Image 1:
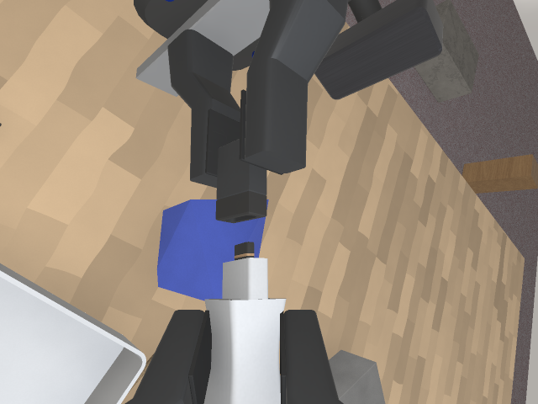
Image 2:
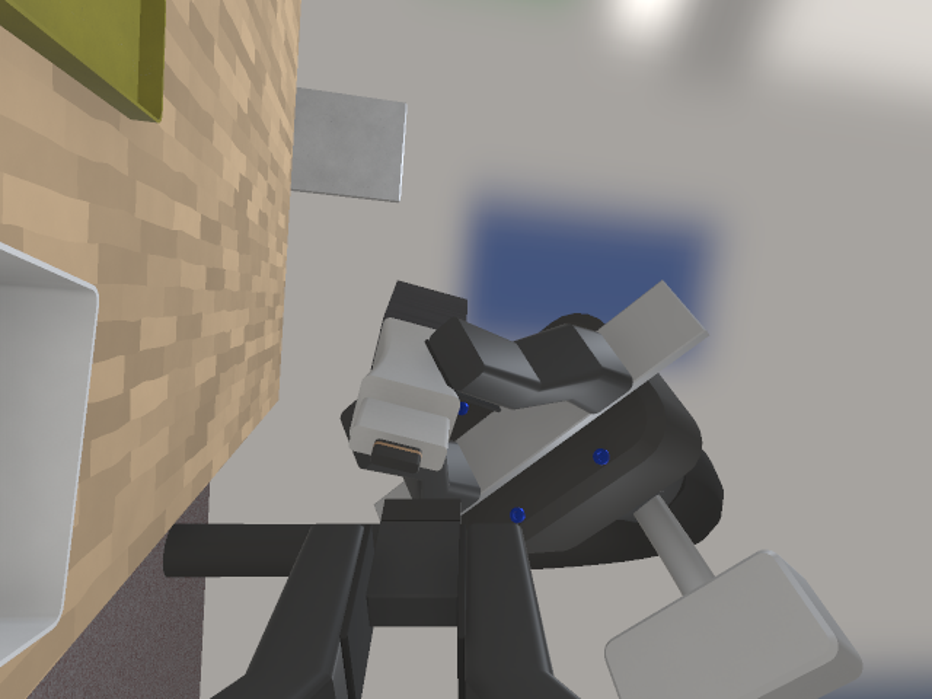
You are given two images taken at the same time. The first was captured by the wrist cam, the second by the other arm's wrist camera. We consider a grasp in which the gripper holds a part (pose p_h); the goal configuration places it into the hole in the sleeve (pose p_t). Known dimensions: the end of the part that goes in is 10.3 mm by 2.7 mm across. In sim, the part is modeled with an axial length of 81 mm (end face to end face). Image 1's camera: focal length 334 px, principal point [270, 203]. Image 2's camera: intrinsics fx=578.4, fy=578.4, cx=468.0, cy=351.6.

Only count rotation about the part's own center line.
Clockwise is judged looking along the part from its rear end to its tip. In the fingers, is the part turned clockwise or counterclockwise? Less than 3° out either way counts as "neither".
Clockwise
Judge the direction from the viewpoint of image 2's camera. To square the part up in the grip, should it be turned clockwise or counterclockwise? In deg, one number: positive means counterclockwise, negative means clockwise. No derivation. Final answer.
-31.1
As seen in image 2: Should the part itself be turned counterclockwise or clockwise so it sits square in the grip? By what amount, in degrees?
Clockwise, 31.1°
